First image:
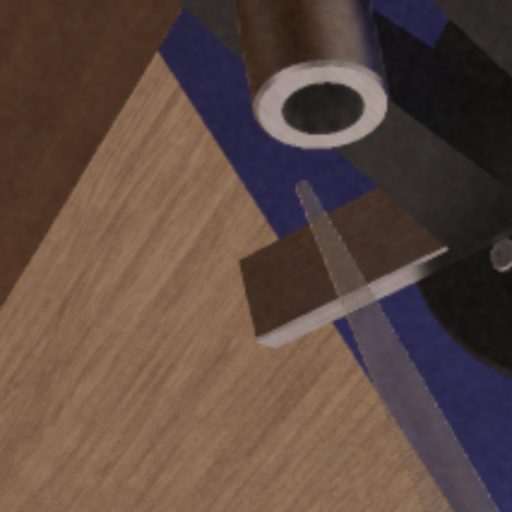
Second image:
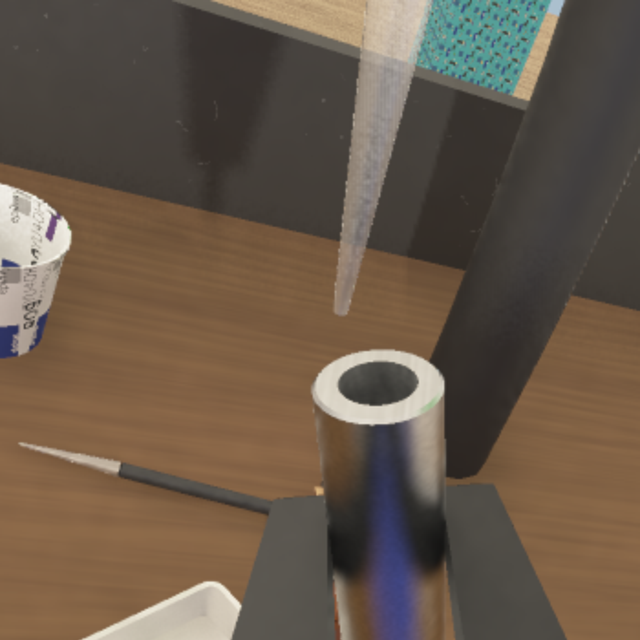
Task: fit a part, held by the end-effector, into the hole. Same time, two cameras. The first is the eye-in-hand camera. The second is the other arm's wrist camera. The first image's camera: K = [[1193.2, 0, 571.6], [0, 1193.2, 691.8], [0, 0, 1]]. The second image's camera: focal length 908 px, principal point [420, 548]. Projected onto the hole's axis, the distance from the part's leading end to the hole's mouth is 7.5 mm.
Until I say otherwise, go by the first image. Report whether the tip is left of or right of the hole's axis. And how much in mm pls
3.6 mm left

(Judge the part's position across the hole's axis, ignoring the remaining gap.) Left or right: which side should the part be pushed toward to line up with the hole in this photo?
right

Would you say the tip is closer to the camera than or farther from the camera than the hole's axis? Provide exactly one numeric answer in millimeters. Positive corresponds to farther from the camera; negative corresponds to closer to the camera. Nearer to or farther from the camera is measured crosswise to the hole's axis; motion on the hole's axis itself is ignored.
0.6

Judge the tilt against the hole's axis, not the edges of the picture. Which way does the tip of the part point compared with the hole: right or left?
Left

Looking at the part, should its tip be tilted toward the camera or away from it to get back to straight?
toward
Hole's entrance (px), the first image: [323, 109]
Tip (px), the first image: [301, 185]
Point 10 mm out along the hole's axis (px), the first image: [341, 200]
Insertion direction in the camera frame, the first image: [-0.21, -0.97, 0.12]
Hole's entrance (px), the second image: [377, 382]
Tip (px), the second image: [340, 311]
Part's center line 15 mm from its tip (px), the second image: [368, 162]
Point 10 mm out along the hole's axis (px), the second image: [372, 293]
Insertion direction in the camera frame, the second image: [0.02, 0.73, 0.68]
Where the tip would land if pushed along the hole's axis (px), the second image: [346, 376]
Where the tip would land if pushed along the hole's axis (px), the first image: [288, 117]
